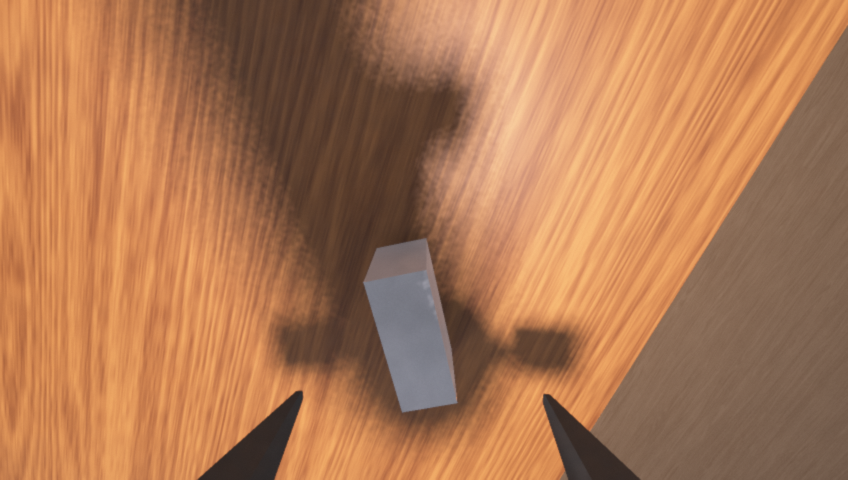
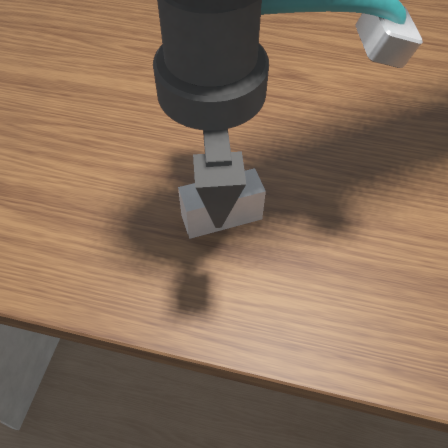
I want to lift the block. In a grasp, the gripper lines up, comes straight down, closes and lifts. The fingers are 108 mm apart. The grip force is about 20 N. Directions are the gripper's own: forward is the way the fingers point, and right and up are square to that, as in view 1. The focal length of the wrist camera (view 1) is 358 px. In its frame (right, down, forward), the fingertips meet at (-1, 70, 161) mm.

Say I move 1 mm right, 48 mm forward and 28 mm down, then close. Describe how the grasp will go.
It's held firmly, and lifts cleanly.

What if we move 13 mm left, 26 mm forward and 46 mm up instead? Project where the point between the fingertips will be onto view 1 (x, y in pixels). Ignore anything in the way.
(397, 278)

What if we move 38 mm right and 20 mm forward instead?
(498, 367)

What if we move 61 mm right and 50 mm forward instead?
(529, 334)

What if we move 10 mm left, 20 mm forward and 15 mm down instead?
(403, 389)

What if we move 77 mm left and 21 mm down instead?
(259, 429)

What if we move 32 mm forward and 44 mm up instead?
(424, 277)
